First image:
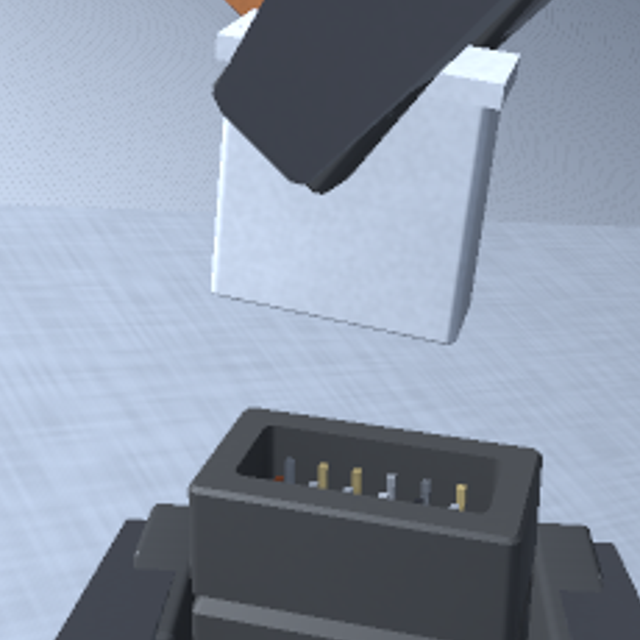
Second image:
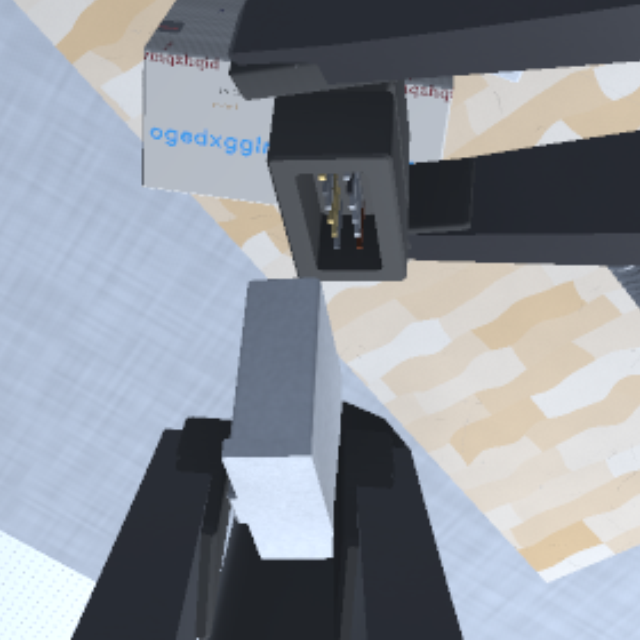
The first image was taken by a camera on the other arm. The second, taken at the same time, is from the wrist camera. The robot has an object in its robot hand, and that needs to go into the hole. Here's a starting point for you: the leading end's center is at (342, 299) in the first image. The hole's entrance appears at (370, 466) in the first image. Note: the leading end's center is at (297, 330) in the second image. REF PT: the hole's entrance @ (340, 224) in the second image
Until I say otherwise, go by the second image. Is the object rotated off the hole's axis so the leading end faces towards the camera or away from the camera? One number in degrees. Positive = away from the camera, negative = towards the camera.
6.0
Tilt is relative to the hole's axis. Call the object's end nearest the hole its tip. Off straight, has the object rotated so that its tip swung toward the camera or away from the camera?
Away from the camera
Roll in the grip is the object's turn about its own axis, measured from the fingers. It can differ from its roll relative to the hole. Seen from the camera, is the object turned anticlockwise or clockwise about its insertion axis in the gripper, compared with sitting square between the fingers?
Anticlockwise
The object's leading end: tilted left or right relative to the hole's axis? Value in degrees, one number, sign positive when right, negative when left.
-1.2
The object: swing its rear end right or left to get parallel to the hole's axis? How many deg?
1.2° left
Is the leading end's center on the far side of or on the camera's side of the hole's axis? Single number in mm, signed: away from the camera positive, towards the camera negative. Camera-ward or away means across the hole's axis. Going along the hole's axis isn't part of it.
4.9
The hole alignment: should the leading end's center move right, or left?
Right
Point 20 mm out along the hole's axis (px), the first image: (376, 242)
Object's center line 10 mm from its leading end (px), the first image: (354, 191)
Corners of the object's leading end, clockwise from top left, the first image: (241, 255), (471, 303), (454, 348), (207, 295)
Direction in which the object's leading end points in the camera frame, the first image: [-0.11, 0.93, 0.36]
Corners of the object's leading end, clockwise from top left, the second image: (246, 278), (320, 275), (343, 377), (277, 379)
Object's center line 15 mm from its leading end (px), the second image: (289, 445)
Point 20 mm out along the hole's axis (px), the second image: (330, 372)
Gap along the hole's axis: 12.5 mm
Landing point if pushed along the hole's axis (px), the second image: (305, 243)
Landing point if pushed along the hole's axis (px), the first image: (339, 431)
